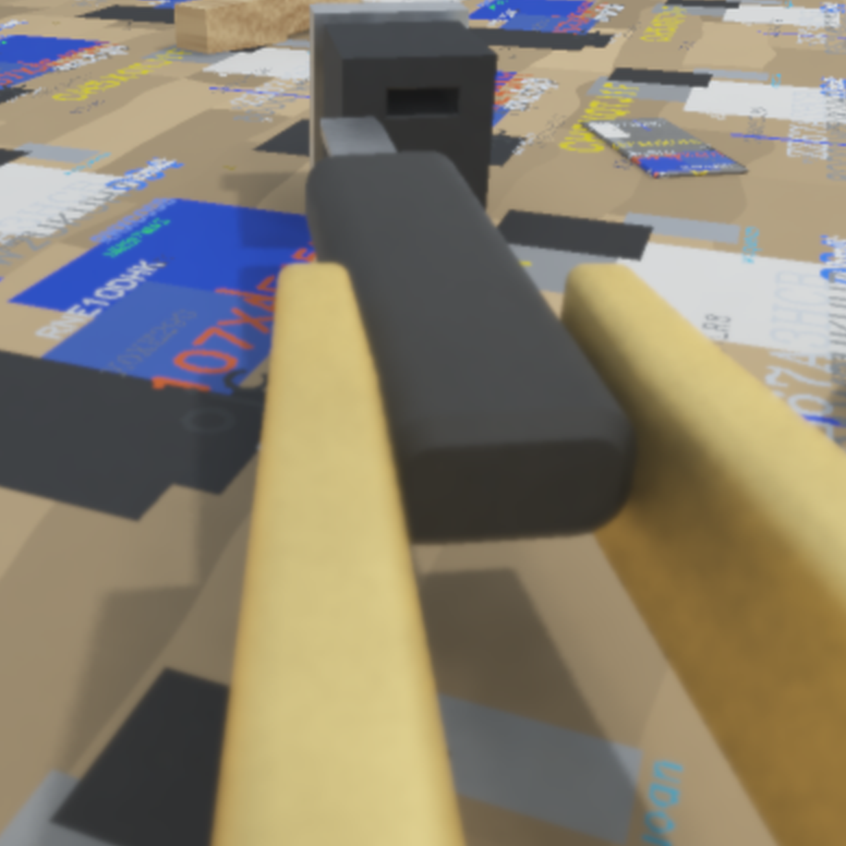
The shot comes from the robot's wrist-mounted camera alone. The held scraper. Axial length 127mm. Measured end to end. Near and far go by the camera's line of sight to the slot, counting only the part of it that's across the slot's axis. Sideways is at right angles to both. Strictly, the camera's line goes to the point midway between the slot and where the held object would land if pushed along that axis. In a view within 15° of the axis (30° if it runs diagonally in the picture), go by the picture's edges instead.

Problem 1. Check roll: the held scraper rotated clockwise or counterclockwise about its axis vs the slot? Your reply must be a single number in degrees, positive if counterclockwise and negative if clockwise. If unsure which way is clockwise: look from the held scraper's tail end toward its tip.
1
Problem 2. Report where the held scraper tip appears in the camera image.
[347, 120]
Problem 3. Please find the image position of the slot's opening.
[423, 102]
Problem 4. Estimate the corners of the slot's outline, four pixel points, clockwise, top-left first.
[387, 90], [459, 88], [458, 114], [387, 116]
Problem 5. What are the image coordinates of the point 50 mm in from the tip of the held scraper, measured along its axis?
[385, 205]
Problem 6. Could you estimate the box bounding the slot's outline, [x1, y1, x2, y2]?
[387, 88, 459, 116]
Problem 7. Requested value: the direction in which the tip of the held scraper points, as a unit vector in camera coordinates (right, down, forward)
[-0.07, -0.47, 0.88]
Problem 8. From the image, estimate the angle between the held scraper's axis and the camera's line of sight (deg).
16°
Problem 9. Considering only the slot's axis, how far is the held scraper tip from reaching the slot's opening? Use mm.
9.6 mm
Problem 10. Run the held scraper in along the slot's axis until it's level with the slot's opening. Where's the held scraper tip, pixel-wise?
[341, 107]
